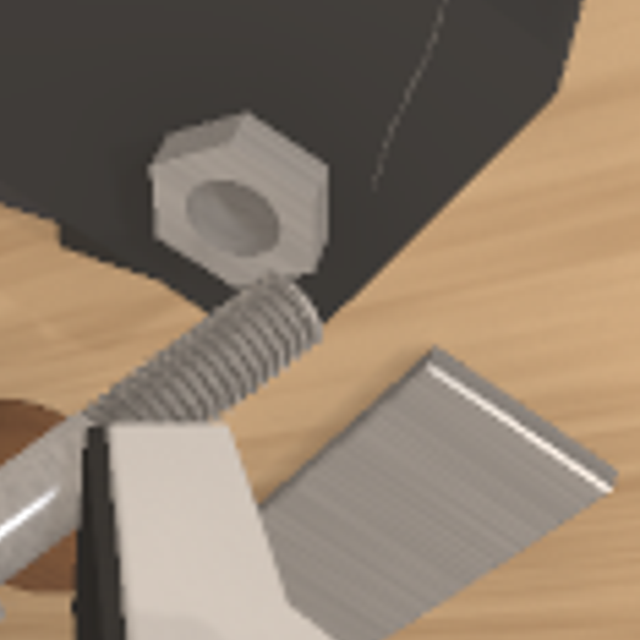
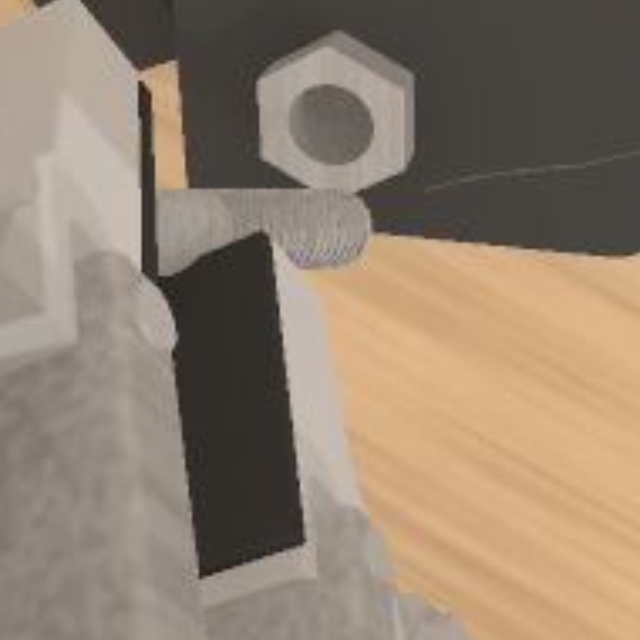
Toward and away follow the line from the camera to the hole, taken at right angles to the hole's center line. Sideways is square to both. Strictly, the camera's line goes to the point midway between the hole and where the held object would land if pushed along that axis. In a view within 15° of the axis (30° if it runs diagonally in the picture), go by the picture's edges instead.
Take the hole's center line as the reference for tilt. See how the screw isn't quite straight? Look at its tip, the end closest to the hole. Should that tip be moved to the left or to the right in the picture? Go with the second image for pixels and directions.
Left

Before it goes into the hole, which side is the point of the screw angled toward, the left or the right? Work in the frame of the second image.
It's angled toward the right.

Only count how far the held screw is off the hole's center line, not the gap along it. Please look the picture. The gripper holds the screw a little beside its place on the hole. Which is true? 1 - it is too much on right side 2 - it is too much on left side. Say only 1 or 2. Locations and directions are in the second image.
1

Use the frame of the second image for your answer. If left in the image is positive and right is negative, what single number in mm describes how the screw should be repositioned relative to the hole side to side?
+6 mm

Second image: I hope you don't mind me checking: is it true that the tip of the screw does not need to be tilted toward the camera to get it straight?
No

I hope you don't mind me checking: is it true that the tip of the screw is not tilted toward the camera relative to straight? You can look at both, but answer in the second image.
Yes

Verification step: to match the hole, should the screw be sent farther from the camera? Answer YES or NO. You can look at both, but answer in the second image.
NO
